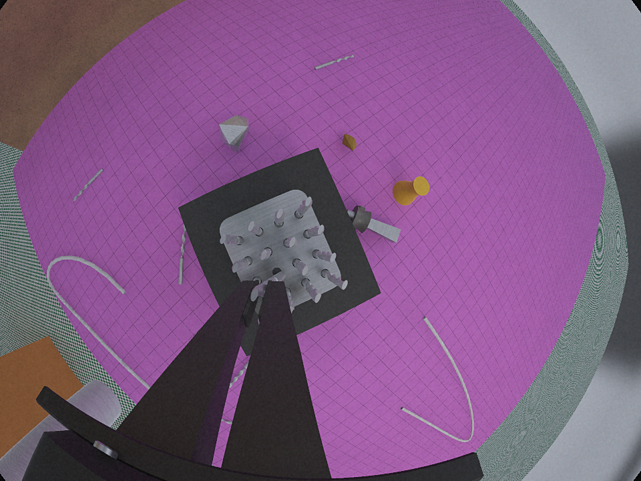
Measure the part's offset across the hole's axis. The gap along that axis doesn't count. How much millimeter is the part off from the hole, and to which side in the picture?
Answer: 2.8 mm to the right

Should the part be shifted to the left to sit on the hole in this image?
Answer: Yes

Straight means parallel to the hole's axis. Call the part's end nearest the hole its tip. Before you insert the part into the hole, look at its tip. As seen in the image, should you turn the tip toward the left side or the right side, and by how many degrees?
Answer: The left side, 10 degrees

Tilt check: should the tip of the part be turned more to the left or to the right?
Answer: left
